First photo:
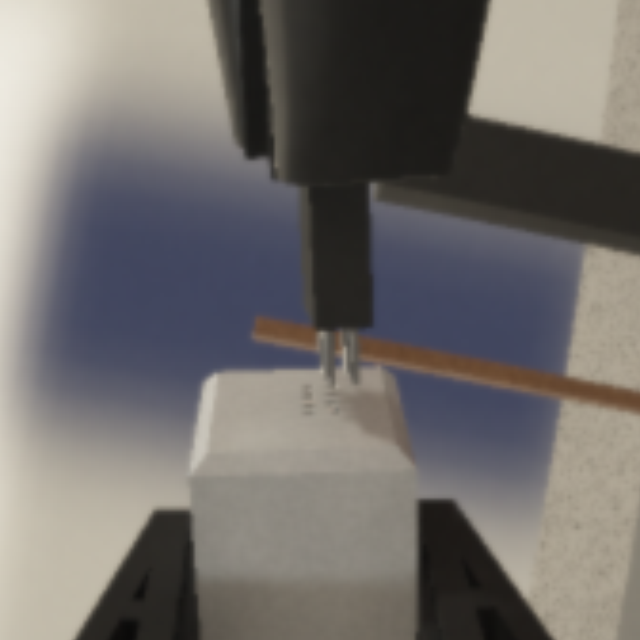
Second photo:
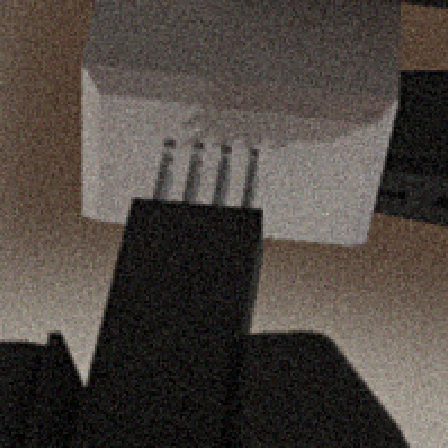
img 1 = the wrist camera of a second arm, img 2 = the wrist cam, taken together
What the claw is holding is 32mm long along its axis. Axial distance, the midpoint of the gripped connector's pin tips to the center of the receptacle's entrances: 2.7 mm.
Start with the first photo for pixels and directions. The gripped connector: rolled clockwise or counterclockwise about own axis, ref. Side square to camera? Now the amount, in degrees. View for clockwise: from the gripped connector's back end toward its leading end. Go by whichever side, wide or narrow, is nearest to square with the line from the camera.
Counterclockwise, 6.9°
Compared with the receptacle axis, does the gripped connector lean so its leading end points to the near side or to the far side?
Near side
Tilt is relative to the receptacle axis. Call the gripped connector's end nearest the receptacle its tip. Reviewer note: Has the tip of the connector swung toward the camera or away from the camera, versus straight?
The tip has swung 2.9° toward the camera.
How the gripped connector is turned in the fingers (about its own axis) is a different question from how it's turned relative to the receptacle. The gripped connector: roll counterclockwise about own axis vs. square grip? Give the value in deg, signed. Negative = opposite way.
-7.4
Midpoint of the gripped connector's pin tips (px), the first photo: (339, 375)
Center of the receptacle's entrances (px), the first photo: (320, 398)
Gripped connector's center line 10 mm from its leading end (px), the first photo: (336, 283)
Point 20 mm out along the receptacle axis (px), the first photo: (314, 216)
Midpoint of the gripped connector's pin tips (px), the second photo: (211, 165)
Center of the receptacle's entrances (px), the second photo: (211, 157)
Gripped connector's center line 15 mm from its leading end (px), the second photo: (182, 306)
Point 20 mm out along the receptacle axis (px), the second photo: (185, 344)
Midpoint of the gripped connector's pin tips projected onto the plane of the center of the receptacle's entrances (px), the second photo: (214, 143)
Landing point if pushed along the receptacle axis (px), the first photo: (340, 398)
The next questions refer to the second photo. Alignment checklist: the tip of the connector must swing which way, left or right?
left
